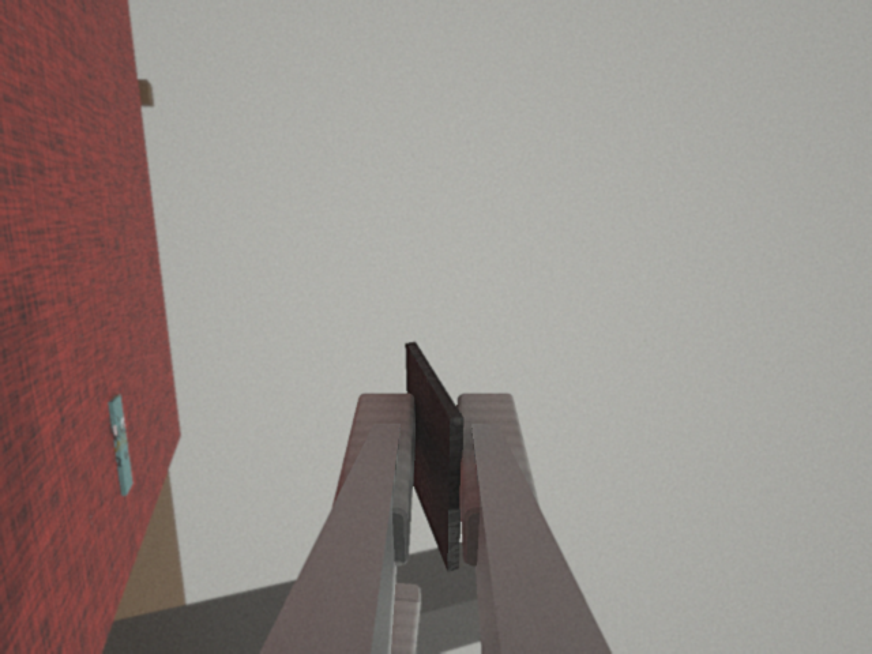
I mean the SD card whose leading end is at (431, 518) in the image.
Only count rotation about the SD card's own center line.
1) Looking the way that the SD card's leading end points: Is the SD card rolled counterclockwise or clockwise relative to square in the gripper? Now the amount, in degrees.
Counterclockwise, 18.5 degrees
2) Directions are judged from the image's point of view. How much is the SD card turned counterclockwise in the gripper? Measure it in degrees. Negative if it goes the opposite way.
18.5
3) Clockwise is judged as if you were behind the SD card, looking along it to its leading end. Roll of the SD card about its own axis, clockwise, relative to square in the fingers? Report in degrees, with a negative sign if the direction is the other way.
-18.5
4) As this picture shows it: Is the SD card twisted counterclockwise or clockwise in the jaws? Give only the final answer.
Counterclockwise
